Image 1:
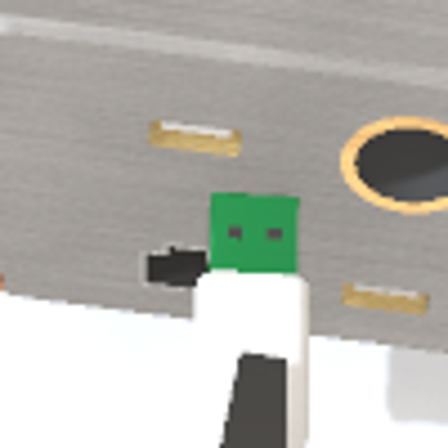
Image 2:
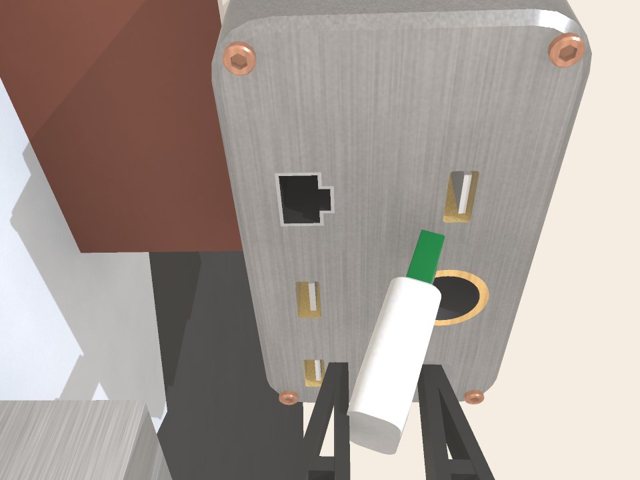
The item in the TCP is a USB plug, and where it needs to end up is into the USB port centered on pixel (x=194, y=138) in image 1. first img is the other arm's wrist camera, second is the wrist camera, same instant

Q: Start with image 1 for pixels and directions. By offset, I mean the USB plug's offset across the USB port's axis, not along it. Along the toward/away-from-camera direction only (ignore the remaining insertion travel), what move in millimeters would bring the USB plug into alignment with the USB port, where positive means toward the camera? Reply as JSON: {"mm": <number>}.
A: {"mm": 5.0}
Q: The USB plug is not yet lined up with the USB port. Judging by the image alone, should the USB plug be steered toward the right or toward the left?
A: Toward the left
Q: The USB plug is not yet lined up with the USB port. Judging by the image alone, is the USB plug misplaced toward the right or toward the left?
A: Toward the right
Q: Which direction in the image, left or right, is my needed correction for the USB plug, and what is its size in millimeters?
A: Left, 9.4 mm
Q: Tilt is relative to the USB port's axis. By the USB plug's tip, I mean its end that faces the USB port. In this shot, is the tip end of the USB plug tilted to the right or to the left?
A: It's tilted to the left.
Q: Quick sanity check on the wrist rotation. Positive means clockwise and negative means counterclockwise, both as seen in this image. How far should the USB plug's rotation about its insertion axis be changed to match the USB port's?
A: -3°
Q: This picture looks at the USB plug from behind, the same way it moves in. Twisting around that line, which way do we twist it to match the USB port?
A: Counterclockwise.
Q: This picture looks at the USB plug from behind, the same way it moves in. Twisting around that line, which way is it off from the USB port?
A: Clockwise.
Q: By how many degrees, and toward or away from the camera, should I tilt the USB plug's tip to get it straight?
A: 19 degrees, away from the camera.
